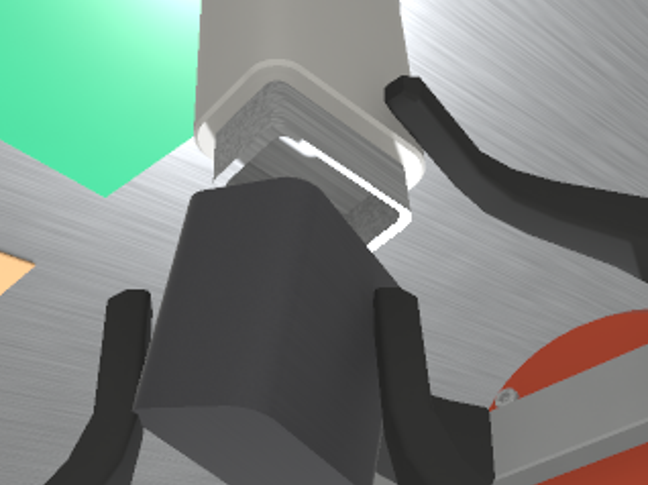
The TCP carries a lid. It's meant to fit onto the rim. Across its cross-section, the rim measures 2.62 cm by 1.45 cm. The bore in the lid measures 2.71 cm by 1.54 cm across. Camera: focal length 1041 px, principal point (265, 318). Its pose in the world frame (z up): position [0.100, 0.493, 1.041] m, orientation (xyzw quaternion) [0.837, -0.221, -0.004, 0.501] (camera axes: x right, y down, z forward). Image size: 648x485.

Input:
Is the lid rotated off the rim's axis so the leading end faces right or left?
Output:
Right

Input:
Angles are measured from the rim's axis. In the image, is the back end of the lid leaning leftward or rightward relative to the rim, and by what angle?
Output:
Leftward, 13°
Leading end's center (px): (301, 249)

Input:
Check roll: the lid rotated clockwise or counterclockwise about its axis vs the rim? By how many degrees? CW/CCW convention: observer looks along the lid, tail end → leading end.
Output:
Clockwise, 21°

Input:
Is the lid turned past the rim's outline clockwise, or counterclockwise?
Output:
clockwise

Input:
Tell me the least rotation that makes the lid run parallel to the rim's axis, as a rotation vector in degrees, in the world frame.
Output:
[-8, 16, -5]
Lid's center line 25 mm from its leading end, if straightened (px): (308, 414)

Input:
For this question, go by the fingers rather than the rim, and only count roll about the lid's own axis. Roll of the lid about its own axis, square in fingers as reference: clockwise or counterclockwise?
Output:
Counterclockwise
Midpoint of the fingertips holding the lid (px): (262, 301)
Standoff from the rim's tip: 15 mm
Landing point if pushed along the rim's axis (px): (297, 168)
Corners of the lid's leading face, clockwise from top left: (177, 192), (307, 170), (413, 301), (296, 311)

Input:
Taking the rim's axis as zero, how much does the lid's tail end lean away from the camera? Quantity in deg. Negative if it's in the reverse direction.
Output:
14

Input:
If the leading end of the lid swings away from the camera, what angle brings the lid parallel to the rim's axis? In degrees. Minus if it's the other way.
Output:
14

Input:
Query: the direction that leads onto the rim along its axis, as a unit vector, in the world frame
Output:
[0.12, -0.24, -0.96]

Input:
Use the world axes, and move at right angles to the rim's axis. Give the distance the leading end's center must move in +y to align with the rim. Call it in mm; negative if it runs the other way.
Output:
-6
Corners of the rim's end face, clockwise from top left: (206, 186), (276, 121), (418, 217), (346, 271)

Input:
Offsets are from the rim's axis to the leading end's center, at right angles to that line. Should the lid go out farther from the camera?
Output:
Yes
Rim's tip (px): (314, 202)

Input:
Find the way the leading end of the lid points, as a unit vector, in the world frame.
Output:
[0.40, -0.08, -0.91]
